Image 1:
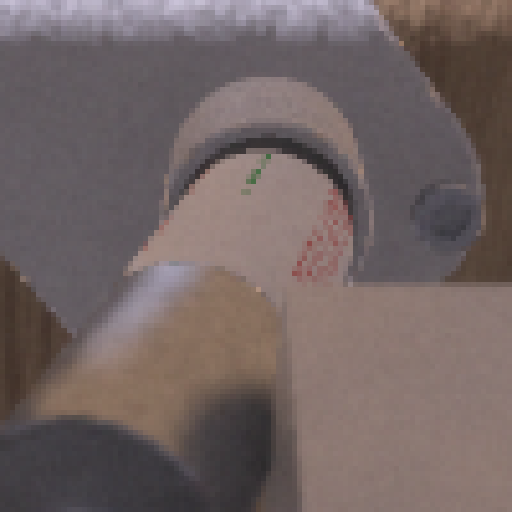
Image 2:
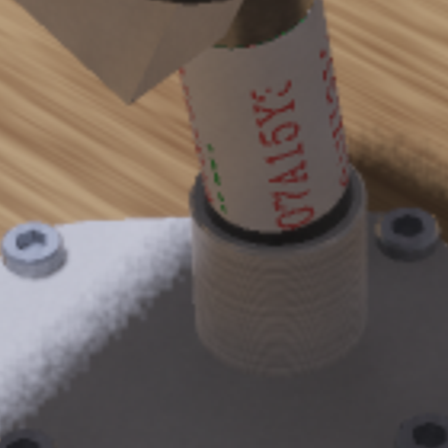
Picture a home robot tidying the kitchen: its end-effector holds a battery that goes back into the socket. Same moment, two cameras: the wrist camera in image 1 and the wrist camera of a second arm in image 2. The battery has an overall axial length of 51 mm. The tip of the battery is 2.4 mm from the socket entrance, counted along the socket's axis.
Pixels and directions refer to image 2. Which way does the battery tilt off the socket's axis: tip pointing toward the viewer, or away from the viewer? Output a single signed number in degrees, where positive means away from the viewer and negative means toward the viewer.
+9

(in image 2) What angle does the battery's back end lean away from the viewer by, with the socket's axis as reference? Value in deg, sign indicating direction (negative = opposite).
-9

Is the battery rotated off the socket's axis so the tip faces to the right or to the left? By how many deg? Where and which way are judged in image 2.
right, 6°

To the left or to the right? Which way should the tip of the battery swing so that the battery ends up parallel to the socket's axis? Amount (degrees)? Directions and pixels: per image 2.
left, 6°

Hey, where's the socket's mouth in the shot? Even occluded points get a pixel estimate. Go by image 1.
[265, 228]

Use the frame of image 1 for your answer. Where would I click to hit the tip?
[265, 238]

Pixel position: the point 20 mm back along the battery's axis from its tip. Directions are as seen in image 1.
[212, 329]

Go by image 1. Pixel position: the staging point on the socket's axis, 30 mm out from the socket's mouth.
[268, 371]

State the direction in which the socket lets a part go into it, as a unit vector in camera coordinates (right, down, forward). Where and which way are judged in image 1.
[0.06, -0.48, 0.88]

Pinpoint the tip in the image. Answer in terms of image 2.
[277, 176]

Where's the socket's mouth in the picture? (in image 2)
[277, 194]

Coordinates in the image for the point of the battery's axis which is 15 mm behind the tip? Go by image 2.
[257, 75]

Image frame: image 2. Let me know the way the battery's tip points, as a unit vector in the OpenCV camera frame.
[0.14, 0.64, 0.76]

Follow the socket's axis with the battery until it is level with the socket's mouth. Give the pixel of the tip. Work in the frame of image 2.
[277, 194]

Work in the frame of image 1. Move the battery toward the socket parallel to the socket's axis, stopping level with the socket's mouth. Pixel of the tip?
[264, 229]

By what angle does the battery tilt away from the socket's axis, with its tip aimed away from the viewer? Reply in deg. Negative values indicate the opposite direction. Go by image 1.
0
